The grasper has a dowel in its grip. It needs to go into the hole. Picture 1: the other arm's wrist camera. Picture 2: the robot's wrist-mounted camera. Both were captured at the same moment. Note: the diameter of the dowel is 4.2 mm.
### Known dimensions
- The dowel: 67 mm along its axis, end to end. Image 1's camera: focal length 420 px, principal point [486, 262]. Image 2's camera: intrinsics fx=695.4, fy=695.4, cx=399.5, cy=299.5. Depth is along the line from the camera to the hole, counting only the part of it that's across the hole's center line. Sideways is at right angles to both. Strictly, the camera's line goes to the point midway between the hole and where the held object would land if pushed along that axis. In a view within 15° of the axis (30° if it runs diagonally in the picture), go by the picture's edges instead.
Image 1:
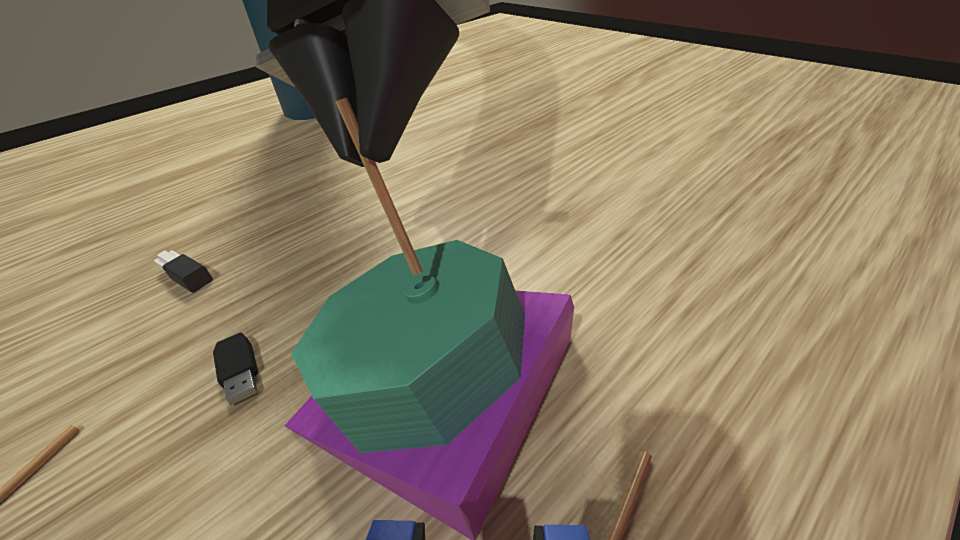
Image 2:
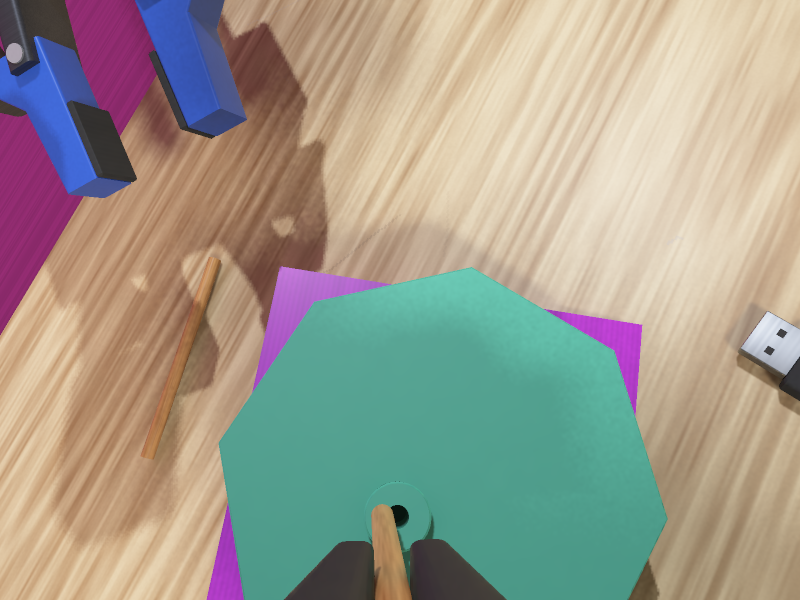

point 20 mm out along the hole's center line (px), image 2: [398, 521]
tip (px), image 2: [382, 515]
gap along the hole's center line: 7 mm
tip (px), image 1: [417, 272]
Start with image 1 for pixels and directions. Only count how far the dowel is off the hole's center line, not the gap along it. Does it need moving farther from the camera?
Yes.
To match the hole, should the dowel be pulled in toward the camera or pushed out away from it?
Pushed out
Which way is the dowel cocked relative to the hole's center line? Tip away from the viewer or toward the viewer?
toward
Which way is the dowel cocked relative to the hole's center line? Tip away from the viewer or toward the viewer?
toward
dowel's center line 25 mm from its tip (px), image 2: [386, 544]
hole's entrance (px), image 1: [419, 285]
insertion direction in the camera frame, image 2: [-0.01, 0.26, 0.97]
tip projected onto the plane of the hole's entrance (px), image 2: [382, 514]
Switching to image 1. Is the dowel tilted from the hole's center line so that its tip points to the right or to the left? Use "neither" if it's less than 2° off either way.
left
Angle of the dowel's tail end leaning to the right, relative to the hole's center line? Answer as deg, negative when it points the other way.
4
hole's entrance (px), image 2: [397, 516]
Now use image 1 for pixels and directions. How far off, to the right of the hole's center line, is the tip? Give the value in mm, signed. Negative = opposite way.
2
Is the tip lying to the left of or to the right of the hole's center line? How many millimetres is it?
2 mm right
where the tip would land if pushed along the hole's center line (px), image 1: [424, 285]
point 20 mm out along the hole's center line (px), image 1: [397, 245]
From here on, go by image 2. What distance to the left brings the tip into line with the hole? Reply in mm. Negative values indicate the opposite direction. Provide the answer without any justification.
-3
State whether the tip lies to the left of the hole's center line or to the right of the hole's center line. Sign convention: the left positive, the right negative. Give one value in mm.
3
